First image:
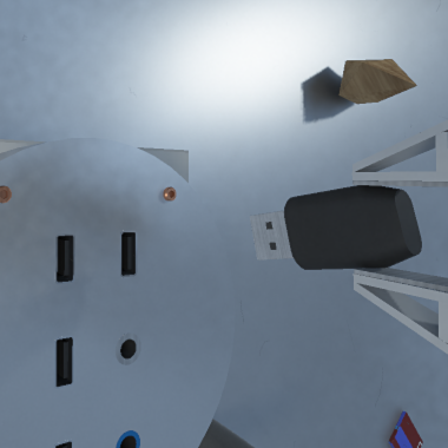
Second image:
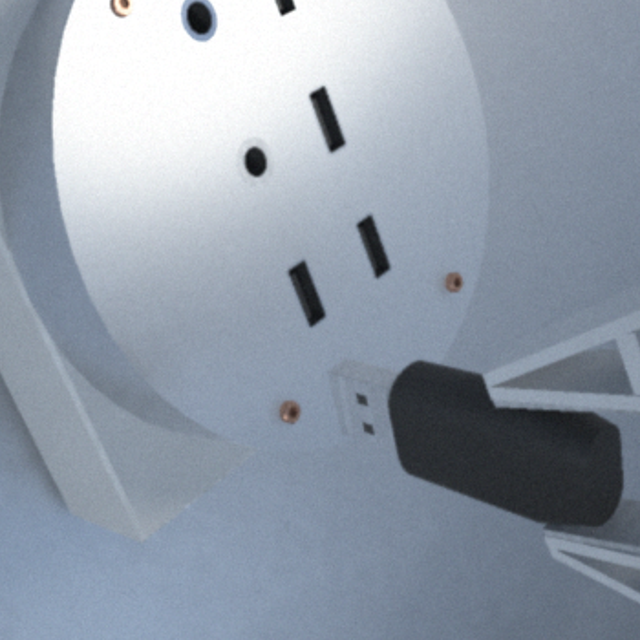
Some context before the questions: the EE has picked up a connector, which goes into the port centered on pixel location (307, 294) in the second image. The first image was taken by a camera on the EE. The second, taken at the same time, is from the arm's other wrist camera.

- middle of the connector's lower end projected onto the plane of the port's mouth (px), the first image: [192, 228]
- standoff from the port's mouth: 25.3 mm

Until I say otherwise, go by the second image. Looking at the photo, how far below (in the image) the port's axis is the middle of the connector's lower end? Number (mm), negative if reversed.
17.7
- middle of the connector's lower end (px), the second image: [343, 396]

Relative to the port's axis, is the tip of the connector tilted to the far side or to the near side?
near side
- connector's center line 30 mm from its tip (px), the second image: [548, 458]
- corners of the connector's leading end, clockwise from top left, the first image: [248, 215], [259, 214], [267, 258], [256, 260]
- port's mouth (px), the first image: [128, 253]

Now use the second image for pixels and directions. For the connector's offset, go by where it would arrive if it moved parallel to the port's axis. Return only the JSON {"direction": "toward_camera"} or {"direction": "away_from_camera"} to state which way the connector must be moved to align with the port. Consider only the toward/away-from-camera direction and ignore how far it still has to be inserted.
{"direction": "away_from_camera"}
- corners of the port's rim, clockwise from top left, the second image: [287, 270], [304, 259], [326, 316], [310, 328]
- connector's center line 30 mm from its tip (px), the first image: [375, 224]

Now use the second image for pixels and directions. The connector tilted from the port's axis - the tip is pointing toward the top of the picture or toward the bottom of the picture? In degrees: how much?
up, 11°

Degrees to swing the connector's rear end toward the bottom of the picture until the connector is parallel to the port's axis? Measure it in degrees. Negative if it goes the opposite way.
-11
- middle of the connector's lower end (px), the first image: [258, 237]
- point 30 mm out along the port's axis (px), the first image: [202, 271]
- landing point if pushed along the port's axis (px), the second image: [231, 386]
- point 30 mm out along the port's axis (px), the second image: [451, 285]
